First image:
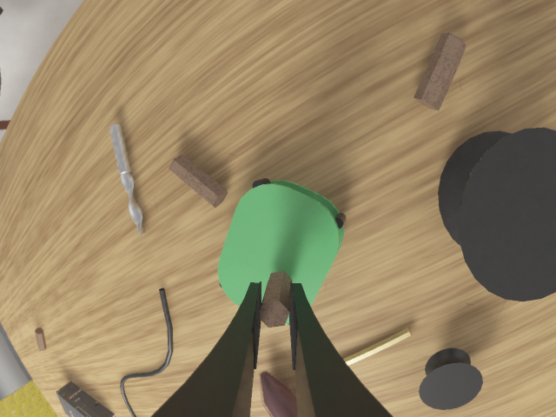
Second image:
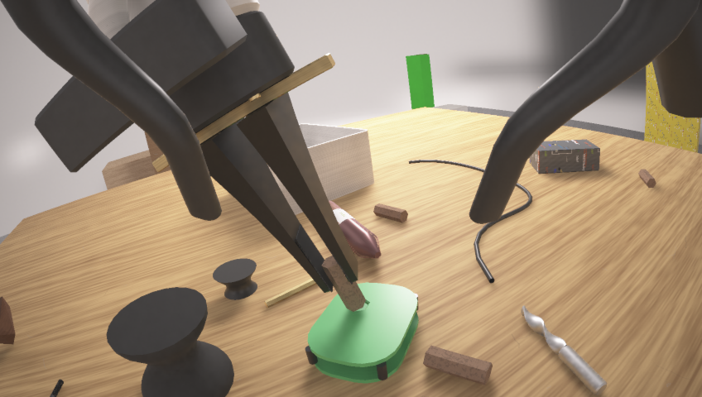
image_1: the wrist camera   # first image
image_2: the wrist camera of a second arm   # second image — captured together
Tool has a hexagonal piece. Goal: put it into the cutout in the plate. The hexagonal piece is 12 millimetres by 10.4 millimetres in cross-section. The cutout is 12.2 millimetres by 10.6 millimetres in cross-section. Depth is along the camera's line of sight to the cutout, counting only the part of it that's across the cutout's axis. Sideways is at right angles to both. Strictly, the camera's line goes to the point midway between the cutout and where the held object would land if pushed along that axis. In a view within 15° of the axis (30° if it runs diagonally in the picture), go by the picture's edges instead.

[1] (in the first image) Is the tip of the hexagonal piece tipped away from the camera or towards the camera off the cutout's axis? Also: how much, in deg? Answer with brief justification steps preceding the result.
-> Tip at (279, 282)
30 mm back along its center line: (274, 311)
If it were straight, that would be at (253, 314)
The difference has a component of 13.1 px towards the camera
At about 2.09 px/mm, that's 13.1 / 2.09 = 6.3 mm
Its back end leans asin(6.3 / 30) = 12° that way, so its tip points away from the camera
=> 12 degrees away
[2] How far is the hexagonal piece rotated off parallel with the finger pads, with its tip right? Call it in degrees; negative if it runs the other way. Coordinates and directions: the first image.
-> 4
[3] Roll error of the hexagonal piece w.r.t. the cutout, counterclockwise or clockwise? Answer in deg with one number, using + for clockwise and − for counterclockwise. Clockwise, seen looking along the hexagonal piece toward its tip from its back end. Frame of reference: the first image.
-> -3
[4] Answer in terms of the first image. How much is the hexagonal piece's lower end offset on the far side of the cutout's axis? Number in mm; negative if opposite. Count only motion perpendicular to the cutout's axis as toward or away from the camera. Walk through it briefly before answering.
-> The first image: tip at (279, 282), cutout at (280, 286)
The second image: tip at (356, 304), cutout at (358, 304)
Let g be the gap along the axis, d the offset away from the first image's camera, and s the offset to the right in the first image
s ≈ -1.4 mm
In the first image it looks -1.2 mm out along the axis: 0.53 g + 0.85 d + 0.01 s = -1.2
In the second image it looks 0.2 mm out along the axis: 0.8 g + 0.45 d + 0.39 s = 0.2
Solving: g = 2.6 mm, d = -3.0 mm
=> -3.0
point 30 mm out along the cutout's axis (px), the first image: (254, 317)
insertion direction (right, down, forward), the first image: [0.34, -0.20, 0.92]
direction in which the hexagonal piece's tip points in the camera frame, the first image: [0.07, -0.15, 0.99]
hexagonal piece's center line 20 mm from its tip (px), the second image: (341, 278)
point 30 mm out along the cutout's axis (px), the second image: (351, 260)
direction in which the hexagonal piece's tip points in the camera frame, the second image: [0.40, 0.83, 0.38]
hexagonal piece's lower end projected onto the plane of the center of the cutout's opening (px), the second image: (357, 308)
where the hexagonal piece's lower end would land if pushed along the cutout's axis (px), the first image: (281, 279)
